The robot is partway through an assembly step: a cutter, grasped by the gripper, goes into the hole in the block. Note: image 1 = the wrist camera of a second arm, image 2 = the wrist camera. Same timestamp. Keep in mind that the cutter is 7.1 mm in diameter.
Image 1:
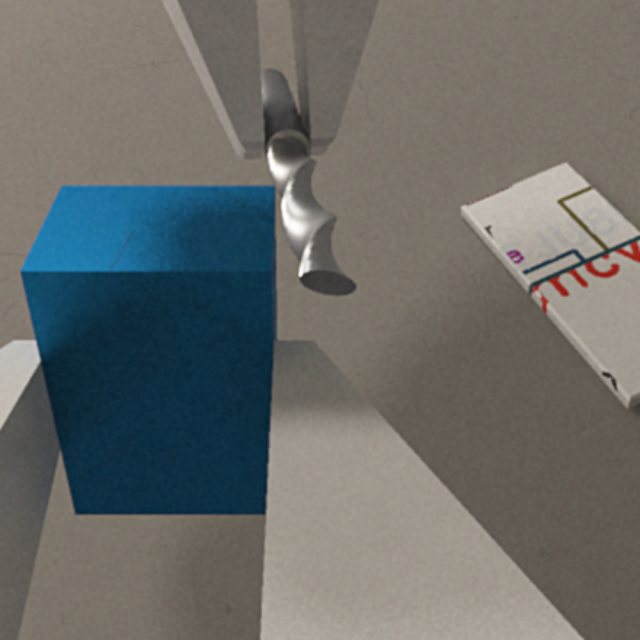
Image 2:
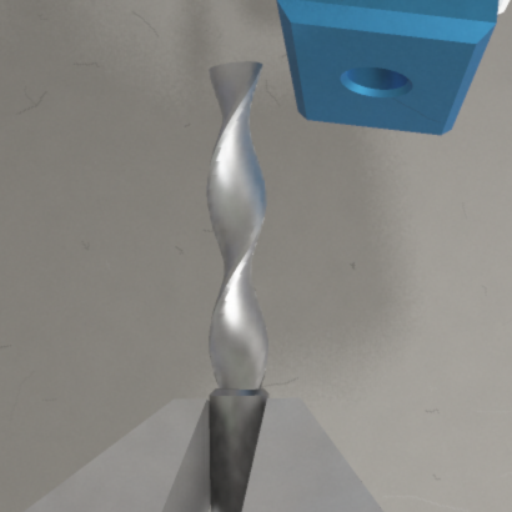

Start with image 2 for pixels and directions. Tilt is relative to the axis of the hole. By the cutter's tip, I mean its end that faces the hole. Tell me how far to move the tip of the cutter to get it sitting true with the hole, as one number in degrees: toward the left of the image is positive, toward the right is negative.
-7.3°
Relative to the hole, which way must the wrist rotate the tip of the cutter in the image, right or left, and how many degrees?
Right, 7.3 degrees
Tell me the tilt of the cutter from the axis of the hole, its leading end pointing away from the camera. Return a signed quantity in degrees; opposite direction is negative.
-0.9
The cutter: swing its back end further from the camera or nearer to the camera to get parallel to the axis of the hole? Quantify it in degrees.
0.9 degrees nearer
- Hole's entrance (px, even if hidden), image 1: [183, 292]
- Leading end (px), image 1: [328, 283]
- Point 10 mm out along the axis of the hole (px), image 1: [191, 247]
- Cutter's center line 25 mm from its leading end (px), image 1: [300, 190]
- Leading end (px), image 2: [235, 67]
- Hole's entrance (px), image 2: [376, 83]
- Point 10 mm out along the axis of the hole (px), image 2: [367, 165]
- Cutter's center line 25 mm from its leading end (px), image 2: [238, 277]
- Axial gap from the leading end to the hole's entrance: 1 mm
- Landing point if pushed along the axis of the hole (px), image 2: [235, 63]
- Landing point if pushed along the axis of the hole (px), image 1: [328, 285]
